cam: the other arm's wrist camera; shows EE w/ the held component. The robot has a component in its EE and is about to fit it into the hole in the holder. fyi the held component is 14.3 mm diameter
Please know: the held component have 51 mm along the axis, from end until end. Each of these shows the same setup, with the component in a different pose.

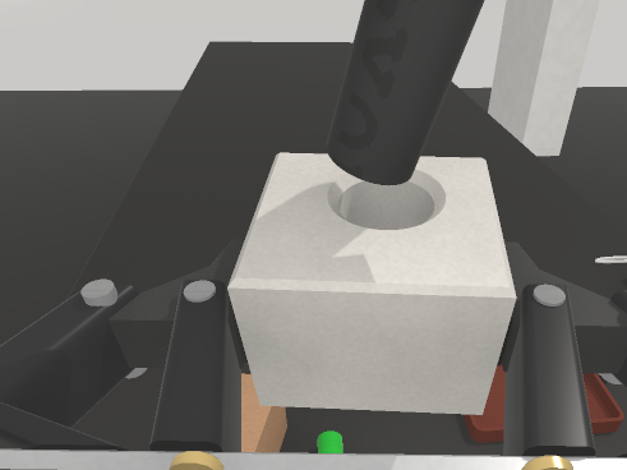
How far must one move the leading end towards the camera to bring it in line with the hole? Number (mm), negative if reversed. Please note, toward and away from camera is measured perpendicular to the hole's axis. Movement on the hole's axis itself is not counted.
+1.0
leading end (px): (369, 160)
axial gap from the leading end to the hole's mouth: 5.5 mm

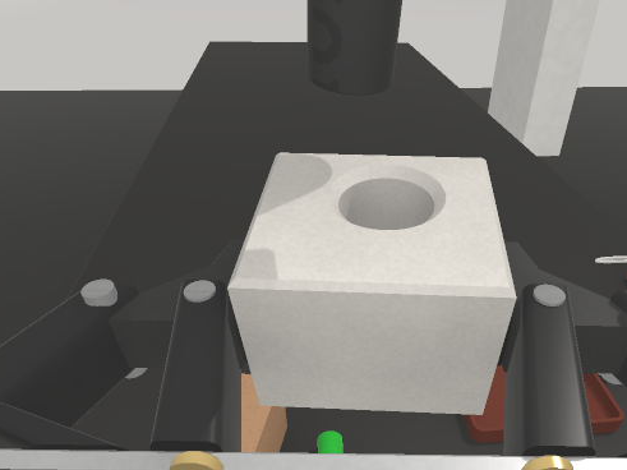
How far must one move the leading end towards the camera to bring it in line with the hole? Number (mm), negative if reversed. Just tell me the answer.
+15.1
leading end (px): (349, 79)
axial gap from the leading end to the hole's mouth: 12.6 mm

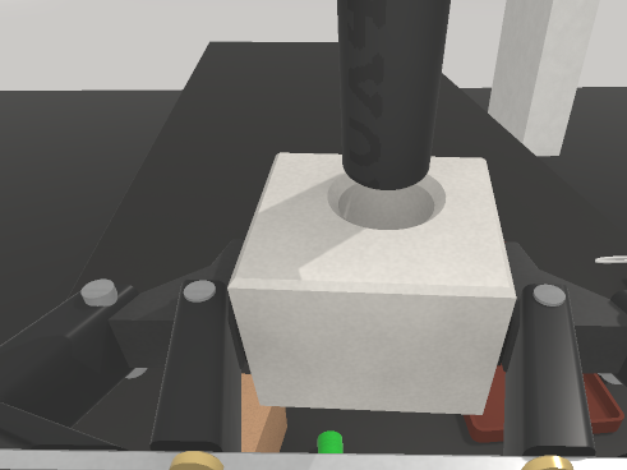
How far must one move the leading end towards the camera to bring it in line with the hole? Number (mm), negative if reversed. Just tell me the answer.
+3.7
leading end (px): (385, 164)
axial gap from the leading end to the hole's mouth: 3.4 mm

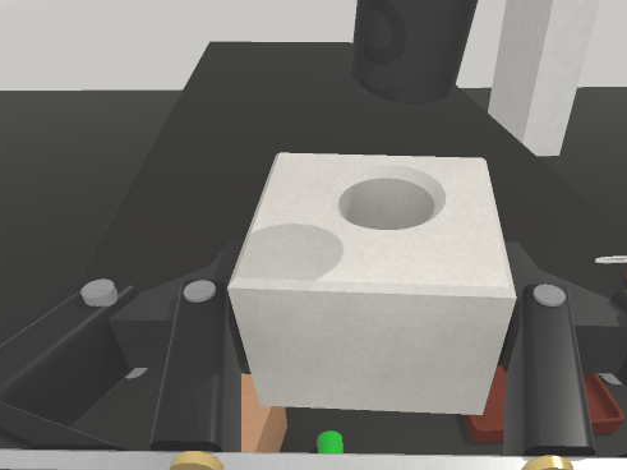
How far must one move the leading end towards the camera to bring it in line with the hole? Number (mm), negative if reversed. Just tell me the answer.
-1.1
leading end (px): (402, 78)
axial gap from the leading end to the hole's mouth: 18.9 mm
